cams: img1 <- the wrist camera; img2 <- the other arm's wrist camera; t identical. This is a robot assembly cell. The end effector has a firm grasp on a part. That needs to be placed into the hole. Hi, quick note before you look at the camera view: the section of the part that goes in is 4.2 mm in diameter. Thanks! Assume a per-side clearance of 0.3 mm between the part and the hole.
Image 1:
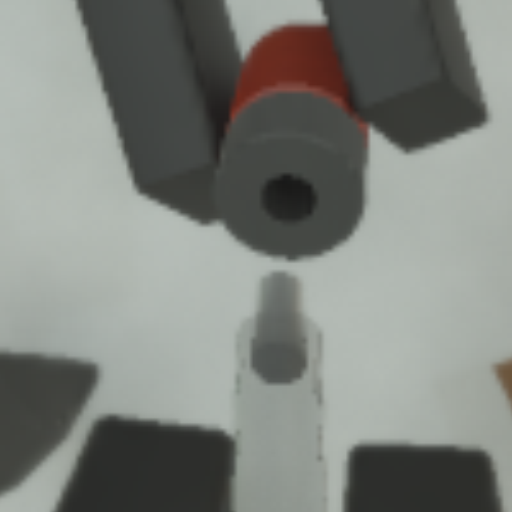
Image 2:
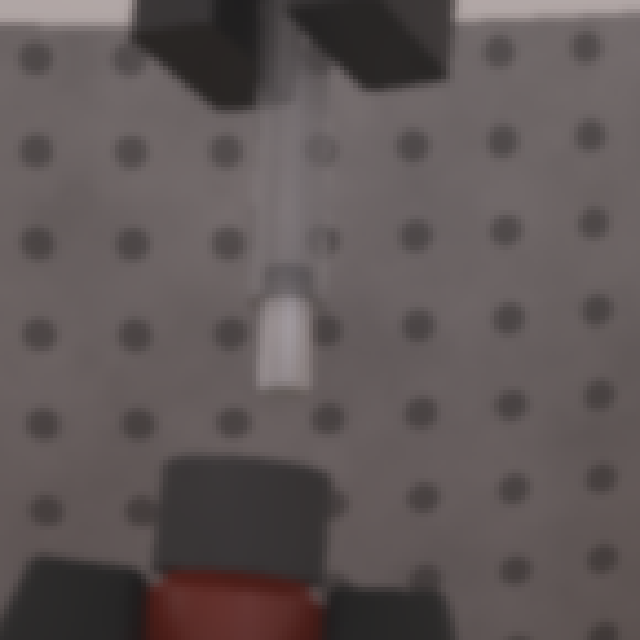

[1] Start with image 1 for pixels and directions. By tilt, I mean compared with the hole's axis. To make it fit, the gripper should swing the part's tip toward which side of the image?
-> Right
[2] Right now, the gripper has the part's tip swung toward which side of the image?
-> Left
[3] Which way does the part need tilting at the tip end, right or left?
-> Right
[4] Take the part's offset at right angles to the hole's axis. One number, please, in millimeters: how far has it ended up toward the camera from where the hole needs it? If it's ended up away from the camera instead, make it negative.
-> -4.9 mm
